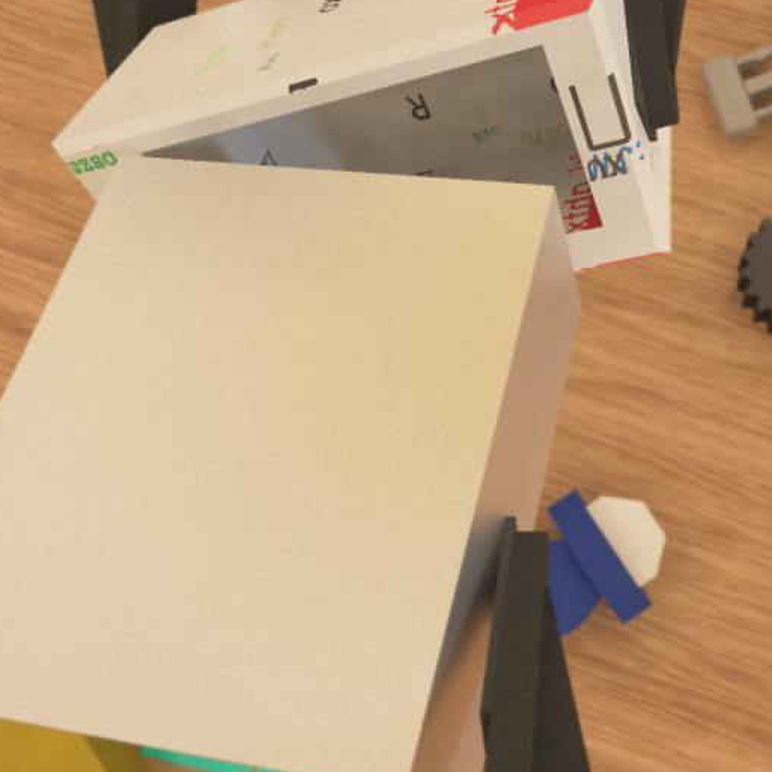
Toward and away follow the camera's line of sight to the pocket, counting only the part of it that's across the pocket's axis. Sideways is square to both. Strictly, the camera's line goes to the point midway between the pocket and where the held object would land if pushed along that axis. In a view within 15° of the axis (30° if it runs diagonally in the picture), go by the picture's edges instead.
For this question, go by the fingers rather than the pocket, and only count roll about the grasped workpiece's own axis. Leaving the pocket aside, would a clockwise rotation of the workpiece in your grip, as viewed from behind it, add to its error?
No
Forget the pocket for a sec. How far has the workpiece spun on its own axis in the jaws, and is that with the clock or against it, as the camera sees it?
7 degrees against the clock
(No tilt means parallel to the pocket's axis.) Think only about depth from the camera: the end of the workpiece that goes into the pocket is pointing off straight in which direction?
Toward the camera
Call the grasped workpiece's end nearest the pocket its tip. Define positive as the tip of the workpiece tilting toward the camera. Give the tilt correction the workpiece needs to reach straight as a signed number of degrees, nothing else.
-20
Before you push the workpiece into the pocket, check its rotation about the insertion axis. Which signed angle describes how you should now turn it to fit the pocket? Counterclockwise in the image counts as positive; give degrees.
+12°
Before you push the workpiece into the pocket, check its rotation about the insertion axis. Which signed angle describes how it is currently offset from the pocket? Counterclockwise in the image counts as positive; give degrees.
-12°
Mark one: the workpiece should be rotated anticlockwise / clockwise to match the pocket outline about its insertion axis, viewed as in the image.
anticlockwise
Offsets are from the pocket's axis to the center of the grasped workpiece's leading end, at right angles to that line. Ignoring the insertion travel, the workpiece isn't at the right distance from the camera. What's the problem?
It's too far from the camera.
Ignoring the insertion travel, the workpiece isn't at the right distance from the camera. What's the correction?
Bring it closer to the camera.
